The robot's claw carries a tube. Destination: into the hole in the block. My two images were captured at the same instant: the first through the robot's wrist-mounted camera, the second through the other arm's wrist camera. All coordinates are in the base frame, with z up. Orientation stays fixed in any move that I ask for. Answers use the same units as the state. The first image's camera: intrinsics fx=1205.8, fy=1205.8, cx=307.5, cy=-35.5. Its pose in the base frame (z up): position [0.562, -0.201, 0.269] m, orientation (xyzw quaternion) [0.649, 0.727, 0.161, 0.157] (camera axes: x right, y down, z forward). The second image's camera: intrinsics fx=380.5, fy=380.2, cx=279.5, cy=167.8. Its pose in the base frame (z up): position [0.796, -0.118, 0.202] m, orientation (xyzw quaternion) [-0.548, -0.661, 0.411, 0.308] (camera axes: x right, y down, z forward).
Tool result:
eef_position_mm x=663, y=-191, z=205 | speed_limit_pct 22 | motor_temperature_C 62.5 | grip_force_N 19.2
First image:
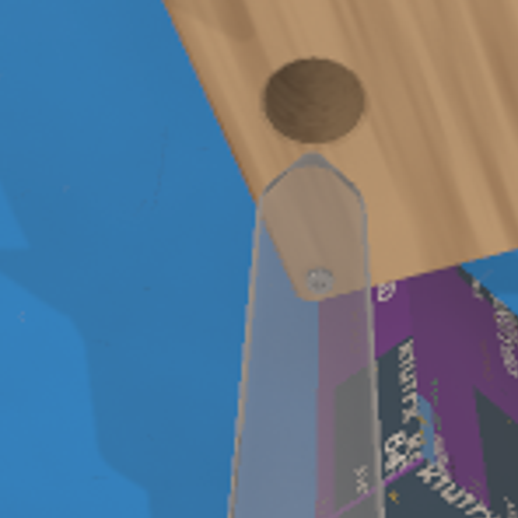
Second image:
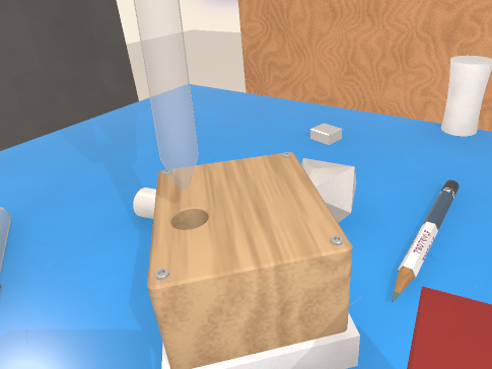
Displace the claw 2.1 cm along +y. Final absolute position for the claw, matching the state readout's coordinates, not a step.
x=663, y=-170, z=205
